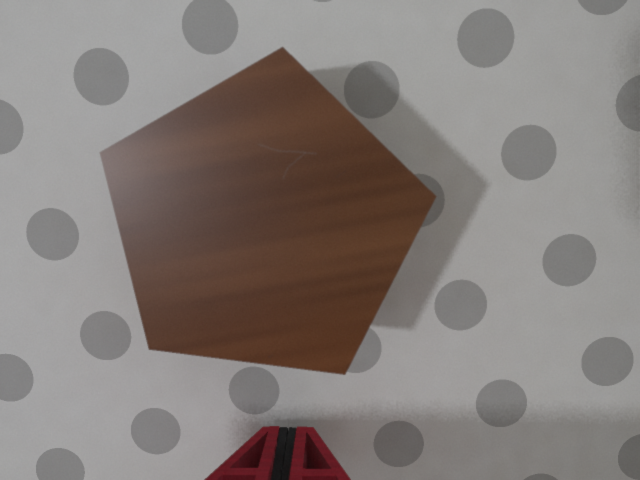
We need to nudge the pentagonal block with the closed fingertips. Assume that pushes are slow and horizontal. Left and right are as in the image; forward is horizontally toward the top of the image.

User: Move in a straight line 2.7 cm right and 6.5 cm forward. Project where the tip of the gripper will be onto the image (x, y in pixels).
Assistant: (398, 206)

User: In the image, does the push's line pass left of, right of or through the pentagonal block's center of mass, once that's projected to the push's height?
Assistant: Right of it

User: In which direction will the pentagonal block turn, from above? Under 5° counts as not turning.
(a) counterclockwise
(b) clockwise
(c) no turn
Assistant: a
